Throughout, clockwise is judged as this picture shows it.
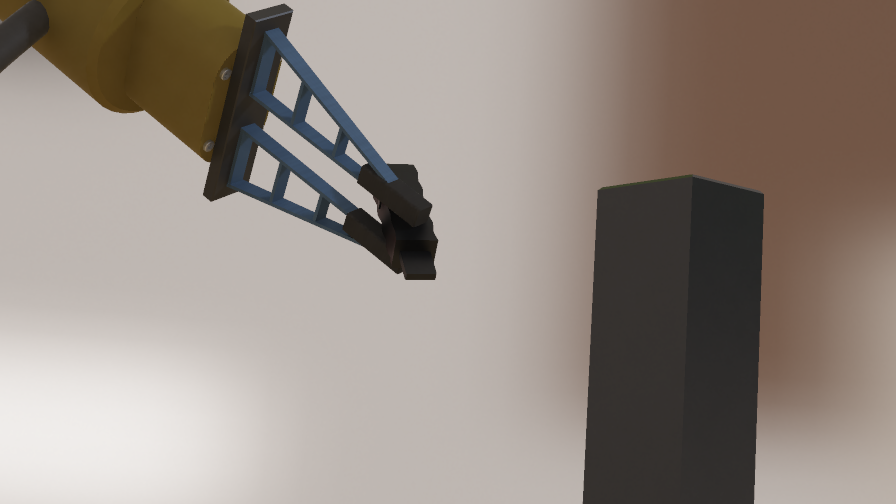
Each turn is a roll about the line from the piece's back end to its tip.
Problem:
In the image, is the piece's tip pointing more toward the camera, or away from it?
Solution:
toward
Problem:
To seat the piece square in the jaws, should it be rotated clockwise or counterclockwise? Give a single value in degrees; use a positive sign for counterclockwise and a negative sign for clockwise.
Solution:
-7
